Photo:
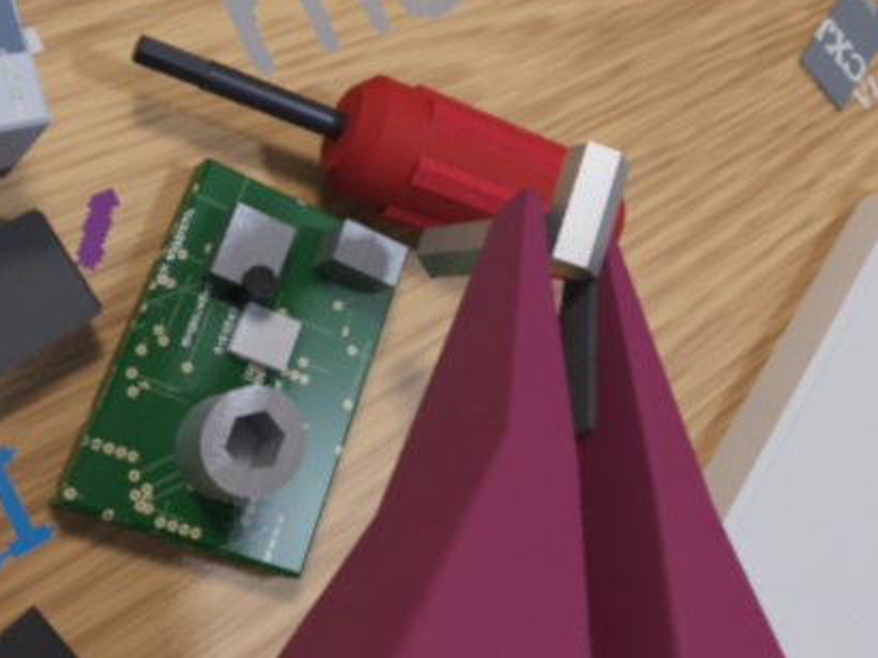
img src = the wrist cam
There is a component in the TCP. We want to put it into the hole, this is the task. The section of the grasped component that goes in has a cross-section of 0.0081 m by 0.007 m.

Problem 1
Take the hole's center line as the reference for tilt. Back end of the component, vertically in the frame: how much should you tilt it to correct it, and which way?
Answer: 8°, up
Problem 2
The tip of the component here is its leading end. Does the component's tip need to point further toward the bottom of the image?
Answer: Yes
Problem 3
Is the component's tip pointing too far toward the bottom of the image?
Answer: No
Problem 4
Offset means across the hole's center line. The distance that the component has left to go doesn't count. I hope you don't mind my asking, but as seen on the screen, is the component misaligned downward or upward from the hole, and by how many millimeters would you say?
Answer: Upward, 17 mm
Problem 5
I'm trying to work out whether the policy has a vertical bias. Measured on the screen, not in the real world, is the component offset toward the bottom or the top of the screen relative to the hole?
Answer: Top
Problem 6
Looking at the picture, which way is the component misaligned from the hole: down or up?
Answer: Up
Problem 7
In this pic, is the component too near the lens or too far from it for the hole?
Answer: Too far
